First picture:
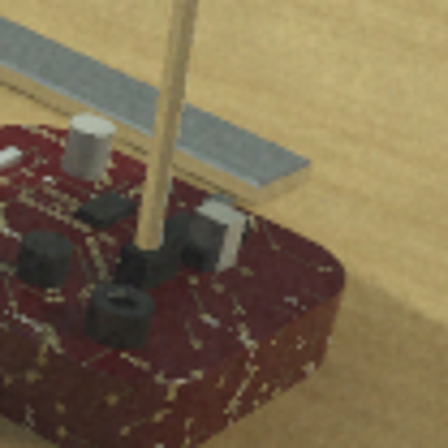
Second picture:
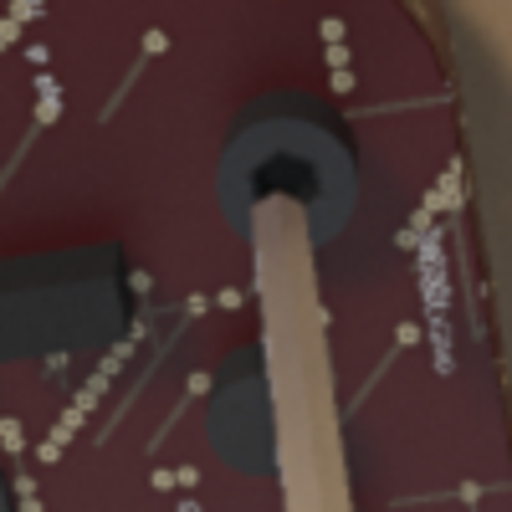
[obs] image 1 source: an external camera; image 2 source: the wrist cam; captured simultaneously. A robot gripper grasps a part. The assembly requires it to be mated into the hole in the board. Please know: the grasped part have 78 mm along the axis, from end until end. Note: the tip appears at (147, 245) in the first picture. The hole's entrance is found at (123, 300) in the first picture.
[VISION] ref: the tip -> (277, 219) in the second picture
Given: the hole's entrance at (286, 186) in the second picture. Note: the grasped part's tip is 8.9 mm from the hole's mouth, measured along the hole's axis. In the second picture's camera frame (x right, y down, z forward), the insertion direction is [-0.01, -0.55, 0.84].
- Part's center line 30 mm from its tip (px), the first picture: (181, 35)
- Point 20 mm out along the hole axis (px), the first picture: (156, 164)
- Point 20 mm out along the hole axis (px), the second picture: (273, 324)
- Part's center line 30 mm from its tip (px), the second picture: (311, 466)
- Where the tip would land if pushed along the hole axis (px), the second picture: (283, 162)
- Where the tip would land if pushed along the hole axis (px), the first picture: (132, 305)

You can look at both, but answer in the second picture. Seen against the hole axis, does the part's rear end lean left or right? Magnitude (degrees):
Right, 5°

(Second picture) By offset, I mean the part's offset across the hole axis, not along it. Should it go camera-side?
No.

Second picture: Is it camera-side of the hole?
Yes.

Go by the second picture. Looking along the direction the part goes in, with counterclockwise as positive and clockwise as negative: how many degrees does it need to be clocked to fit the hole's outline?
9°

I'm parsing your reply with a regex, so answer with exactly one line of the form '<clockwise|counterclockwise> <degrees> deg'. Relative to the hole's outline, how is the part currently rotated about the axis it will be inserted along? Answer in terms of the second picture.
clockwise 9 deg

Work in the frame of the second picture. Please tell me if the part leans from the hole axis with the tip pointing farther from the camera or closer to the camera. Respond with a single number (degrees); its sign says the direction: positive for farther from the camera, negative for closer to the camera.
-1

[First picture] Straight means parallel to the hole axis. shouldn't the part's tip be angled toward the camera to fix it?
yes

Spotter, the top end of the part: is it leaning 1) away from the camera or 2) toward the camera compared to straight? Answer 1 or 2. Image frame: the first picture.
2
